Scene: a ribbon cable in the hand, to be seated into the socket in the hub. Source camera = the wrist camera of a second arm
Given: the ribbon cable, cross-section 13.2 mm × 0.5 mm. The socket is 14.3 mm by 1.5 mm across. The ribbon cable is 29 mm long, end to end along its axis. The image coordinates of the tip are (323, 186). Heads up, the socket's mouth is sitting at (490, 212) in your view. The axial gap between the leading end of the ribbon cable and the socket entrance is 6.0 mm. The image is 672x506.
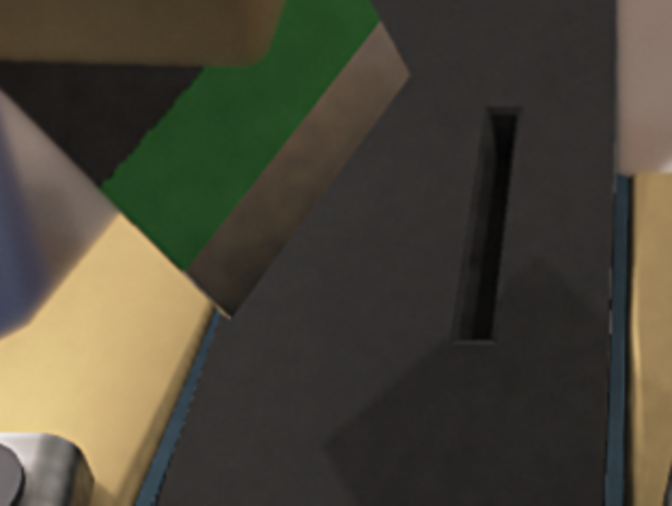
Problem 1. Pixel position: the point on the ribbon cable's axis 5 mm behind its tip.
(276, 121)

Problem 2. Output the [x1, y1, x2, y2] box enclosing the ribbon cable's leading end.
[224, 73, 409, 316]

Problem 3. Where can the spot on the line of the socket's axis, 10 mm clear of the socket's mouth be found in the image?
(471, 67)

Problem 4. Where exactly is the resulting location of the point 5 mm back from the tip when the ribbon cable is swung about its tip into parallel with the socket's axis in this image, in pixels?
(301, 106)

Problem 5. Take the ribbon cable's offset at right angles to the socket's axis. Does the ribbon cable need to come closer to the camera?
No.

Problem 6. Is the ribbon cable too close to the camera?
Yes.

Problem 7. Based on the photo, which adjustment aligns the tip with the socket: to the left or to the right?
right

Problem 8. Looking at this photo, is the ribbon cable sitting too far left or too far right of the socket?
It's sitting too far left.

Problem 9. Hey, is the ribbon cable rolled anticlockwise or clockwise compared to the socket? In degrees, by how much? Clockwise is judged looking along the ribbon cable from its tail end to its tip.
27° clockwise

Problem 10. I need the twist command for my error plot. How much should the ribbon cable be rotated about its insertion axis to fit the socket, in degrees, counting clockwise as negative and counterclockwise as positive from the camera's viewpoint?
27°

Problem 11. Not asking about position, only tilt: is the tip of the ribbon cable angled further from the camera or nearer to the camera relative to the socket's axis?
further

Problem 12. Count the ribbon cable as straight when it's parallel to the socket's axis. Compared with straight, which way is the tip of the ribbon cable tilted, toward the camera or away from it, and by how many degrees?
Away from the camera, 5°

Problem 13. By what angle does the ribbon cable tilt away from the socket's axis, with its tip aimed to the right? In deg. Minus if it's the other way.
+12

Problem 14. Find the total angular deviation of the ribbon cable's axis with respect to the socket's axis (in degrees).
13
